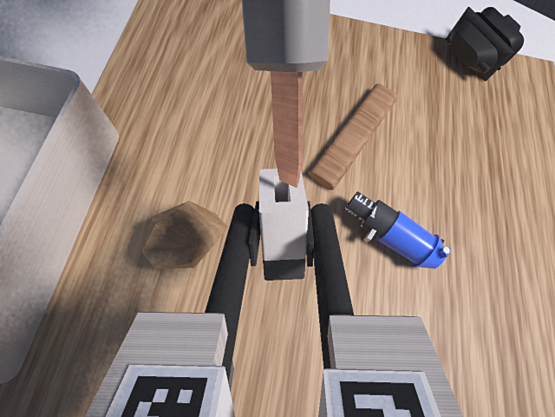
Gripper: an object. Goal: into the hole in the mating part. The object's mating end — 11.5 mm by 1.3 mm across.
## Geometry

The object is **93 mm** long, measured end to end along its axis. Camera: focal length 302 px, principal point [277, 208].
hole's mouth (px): [281, 188]
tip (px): [288, 183]
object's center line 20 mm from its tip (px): [286, 119]
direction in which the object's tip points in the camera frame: [0.04, 0.88, 0.48]
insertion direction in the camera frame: [0.02, 0.78, 0.62]
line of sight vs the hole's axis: 56 degrees
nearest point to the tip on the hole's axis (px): [281, 180]
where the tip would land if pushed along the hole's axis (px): [288, 191]
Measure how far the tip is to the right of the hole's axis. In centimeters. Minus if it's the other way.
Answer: 0.21
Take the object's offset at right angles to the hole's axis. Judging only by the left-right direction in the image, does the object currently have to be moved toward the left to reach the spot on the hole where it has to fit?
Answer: Yes
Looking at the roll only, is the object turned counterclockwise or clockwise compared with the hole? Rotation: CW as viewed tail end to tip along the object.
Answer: counterclockwise
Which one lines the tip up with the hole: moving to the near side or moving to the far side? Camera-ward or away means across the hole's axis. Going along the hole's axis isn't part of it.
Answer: far side
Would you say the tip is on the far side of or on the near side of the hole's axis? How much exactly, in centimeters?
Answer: 0.19 cm to the near side
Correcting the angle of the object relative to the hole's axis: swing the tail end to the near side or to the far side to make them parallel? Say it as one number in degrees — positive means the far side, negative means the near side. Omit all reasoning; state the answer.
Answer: -10
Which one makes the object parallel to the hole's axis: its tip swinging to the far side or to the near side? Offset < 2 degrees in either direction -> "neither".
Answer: far side
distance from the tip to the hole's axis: 0.28 cm
